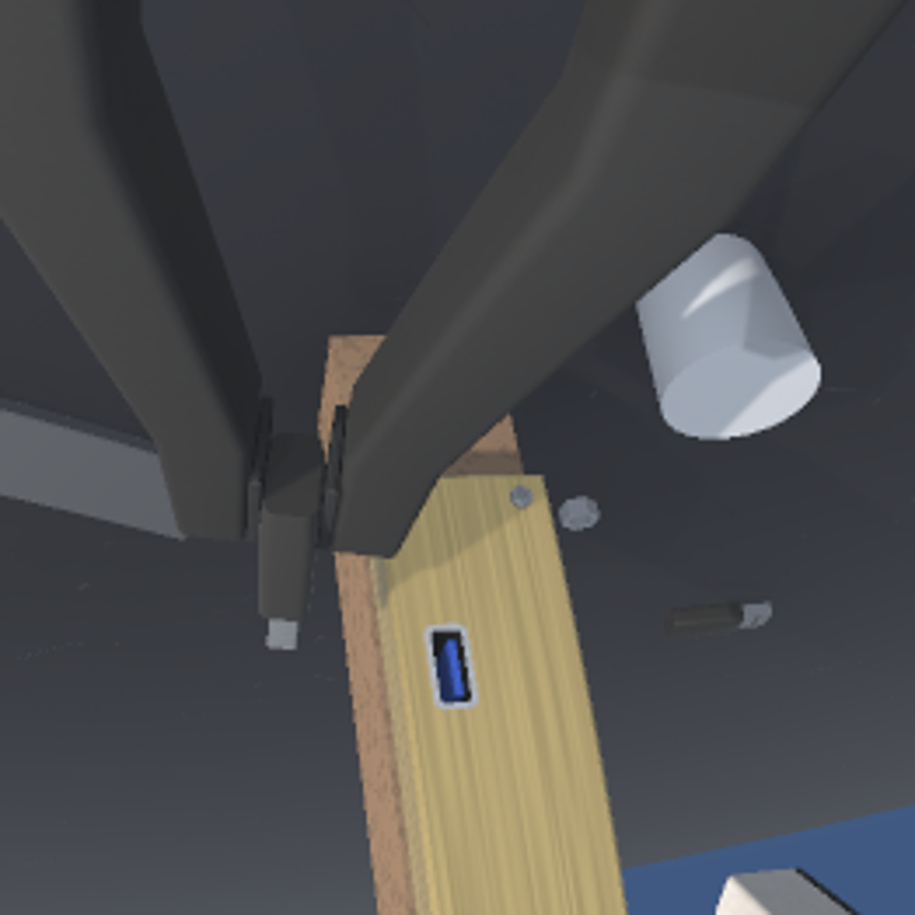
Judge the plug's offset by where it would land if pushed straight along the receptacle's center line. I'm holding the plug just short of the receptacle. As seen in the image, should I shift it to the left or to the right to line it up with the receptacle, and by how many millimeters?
To the right, 28 mm
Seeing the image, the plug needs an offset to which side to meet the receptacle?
The right
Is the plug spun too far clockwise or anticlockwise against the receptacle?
clockwise
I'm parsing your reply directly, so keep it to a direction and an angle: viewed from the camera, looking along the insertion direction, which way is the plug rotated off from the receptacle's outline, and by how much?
clockwise 11°
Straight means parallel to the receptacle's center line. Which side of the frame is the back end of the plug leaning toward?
Left
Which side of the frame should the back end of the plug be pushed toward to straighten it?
Right
